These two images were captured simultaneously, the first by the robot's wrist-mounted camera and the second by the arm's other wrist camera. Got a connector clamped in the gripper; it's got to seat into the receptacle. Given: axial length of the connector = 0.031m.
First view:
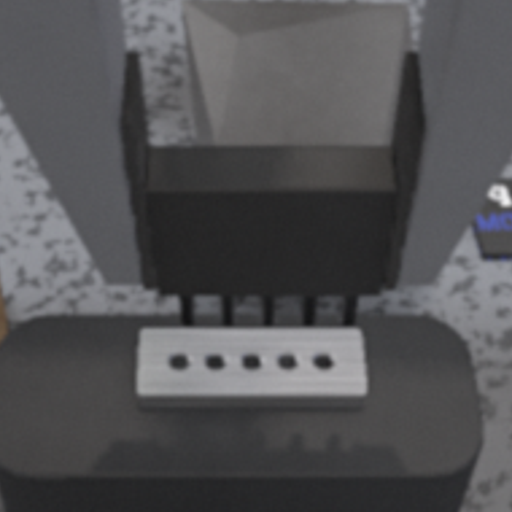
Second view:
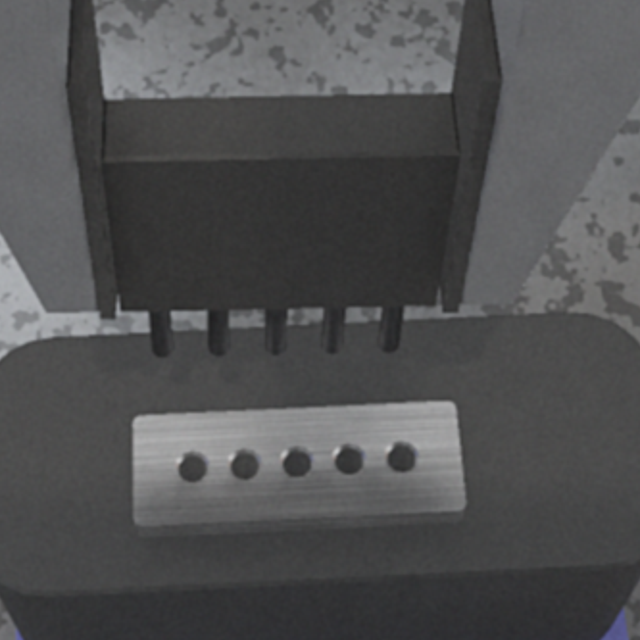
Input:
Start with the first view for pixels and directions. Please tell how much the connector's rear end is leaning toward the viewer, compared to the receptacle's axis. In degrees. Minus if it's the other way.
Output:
+6
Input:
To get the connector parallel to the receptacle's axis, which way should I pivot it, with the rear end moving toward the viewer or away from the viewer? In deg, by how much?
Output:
6 degrees away
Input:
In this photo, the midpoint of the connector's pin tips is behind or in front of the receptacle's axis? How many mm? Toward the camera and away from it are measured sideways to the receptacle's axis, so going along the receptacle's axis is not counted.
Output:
4.9 mm in front
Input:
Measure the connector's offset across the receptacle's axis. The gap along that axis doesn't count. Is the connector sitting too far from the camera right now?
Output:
No
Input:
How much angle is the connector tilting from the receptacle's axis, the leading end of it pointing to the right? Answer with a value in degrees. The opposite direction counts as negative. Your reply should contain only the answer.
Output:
+1
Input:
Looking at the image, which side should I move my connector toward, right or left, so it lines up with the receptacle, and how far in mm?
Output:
Left, 1.9 mm
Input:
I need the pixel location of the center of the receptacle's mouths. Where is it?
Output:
(251, 360)
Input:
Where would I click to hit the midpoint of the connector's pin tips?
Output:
(268, 320)
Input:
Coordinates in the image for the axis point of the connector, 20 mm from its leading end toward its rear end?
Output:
(270, 227)
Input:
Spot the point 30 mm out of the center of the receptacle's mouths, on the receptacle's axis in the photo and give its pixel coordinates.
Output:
(257, 214)
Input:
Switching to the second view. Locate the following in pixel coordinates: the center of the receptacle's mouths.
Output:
(297, 462)
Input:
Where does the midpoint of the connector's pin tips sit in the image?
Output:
(275, 346)
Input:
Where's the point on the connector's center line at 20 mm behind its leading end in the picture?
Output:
(278, 212)
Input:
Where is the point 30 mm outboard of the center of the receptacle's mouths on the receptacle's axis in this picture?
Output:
(296, 322)
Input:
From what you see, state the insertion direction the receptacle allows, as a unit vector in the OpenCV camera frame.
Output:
[0.02, 0.45, 0.89]
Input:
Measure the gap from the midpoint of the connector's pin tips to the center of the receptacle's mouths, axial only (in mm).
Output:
15.6
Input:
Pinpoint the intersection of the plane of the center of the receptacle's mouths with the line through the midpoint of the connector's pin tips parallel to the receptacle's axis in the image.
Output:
(277, 415)
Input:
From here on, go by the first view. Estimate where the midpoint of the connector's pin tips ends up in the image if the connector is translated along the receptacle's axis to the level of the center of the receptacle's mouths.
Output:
(264, 390)
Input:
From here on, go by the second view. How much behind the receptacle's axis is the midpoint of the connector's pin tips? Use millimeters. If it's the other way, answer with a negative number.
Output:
+5.0
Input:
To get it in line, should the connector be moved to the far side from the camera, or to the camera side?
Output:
To the camera side, 5.0 mm.
